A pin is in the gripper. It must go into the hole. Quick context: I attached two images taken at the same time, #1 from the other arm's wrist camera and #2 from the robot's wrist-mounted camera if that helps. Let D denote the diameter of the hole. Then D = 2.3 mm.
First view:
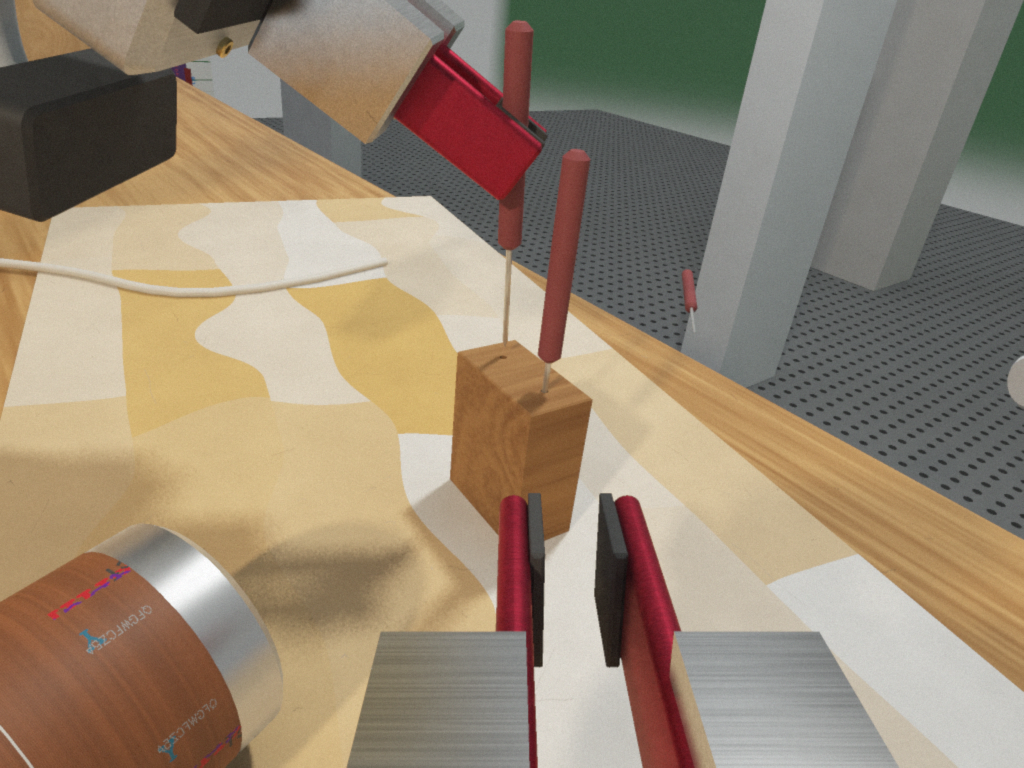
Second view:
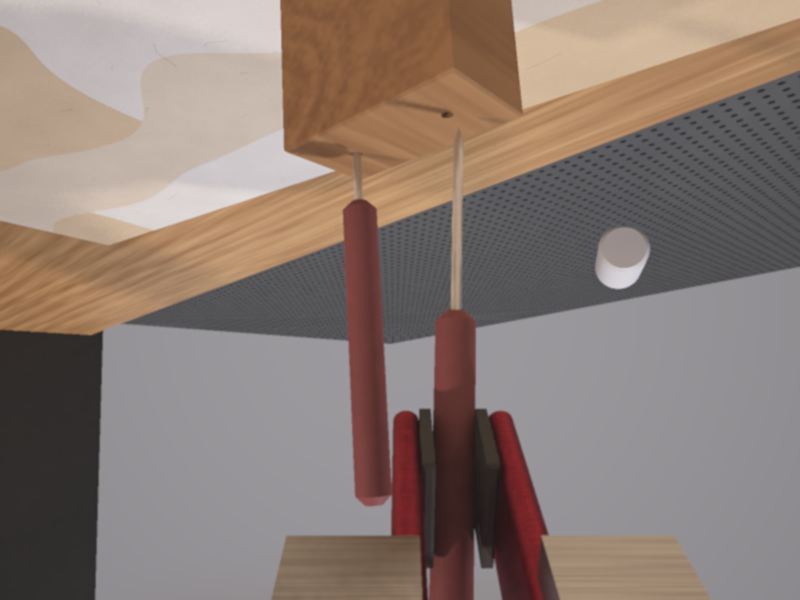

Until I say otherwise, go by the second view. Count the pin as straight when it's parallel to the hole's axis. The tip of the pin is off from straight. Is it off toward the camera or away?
away
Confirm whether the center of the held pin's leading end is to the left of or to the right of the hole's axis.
Right
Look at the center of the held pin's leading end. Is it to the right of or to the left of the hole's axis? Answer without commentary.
Right
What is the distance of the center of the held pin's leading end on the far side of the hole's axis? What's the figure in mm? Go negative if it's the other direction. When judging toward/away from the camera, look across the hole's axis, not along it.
0.2
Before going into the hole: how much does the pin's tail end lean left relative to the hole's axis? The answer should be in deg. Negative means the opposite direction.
5
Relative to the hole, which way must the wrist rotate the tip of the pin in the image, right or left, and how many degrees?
Left, 5 degrees
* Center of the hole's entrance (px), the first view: [503, 357]
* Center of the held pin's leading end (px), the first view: [504, 347]
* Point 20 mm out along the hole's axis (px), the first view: [509, 299]
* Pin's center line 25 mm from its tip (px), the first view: [508, 276]
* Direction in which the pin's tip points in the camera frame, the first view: [-0.04, 0.82, 0.58]
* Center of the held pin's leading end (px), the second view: [458, 128]
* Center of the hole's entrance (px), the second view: [447, 115]
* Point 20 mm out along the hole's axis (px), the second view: [455, 219]
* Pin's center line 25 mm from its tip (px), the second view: [456, 259]
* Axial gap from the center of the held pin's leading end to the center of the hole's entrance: 2.8 mm
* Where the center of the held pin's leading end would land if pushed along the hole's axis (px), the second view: [457, 114]
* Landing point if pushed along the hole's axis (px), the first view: [504, 354]
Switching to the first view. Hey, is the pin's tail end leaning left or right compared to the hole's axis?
Left
